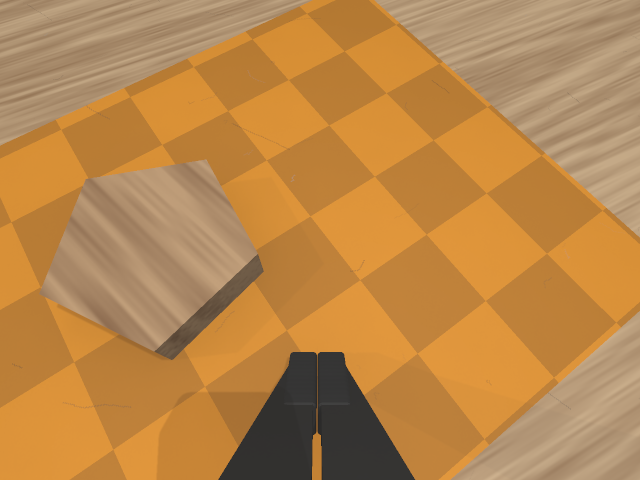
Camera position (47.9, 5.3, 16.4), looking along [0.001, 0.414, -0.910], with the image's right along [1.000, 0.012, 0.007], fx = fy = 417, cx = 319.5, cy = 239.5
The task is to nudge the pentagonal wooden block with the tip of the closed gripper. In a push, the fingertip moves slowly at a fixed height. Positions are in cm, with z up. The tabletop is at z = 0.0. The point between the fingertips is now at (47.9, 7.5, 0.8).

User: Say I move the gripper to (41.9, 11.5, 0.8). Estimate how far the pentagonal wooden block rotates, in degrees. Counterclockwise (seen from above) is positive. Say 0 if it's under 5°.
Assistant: 0

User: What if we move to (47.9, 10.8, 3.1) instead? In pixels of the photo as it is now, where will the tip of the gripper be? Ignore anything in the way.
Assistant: (318, 255)

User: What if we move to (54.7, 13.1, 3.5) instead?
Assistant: (507, 195)

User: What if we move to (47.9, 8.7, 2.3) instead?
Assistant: (317, 320)
